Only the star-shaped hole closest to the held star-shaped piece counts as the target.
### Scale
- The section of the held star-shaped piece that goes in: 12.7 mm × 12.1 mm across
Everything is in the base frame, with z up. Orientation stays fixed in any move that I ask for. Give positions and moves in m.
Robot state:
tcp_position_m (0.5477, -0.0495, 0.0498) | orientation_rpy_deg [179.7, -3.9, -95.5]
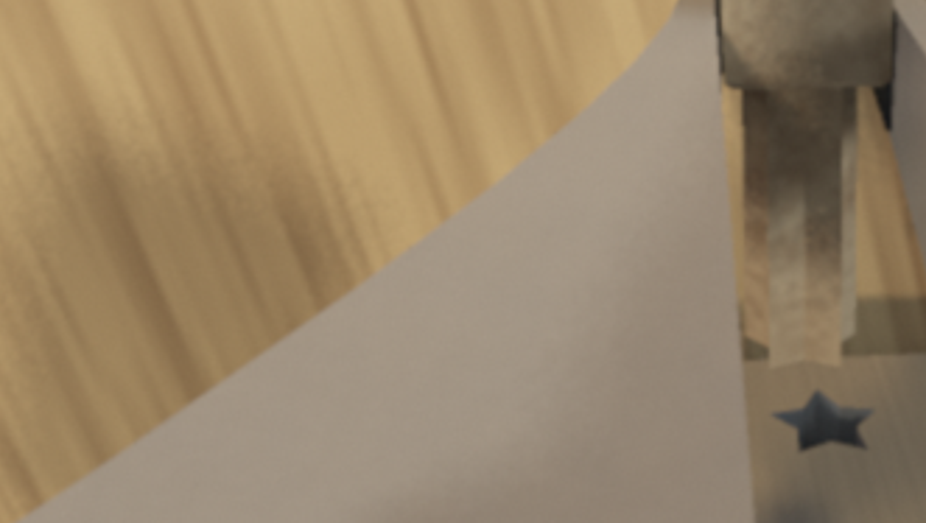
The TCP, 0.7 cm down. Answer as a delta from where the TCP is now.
(0.0000, 0.0000, -0.0070)
